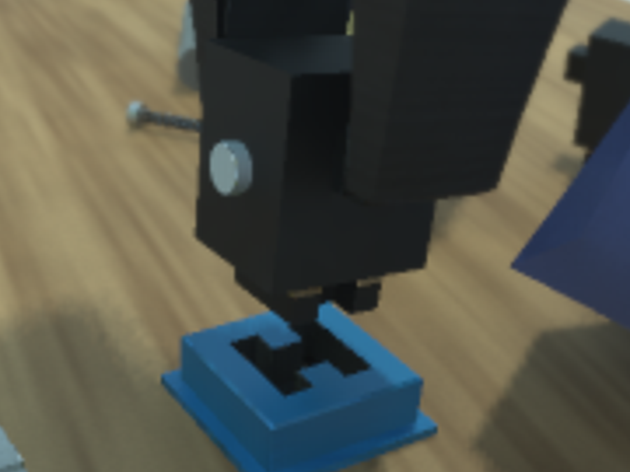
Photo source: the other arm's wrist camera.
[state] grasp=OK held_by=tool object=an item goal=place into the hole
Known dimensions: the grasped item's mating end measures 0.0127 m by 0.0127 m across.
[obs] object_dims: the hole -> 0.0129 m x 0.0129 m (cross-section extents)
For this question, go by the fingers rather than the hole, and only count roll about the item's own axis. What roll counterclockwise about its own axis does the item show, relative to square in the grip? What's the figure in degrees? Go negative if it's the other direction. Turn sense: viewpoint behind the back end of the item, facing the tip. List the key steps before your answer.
Across its tip, its midline runs from (262, 304) to (344, 289)
Square in the fingers, that would run from (262, 304) to (344, 289)
So it's rolled about 0°
So: 0

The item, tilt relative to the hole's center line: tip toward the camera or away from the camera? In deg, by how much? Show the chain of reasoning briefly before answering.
Tip at (304, 296)
30 mm back along its center line: (330, 54)
If it were straight, that would be at (317, 58)
The difference has a component of 6.0 px away from the camera
At about 2.51 px/mm, that's 6.0 / 2.51 = 2.4 mm
Its back end leans asin(2.4 / 30) = 5° that way, so its tip points toward the camera
So: 5 degrees toward

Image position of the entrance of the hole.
(300, 354)

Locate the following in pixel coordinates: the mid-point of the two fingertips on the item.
(339, 151)

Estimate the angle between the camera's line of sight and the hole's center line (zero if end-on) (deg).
57

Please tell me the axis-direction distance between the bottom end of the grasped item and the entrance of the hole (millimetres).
8.5

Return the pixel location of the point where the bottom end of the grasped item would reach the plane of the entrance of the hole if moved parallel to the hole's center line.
(300, 355)
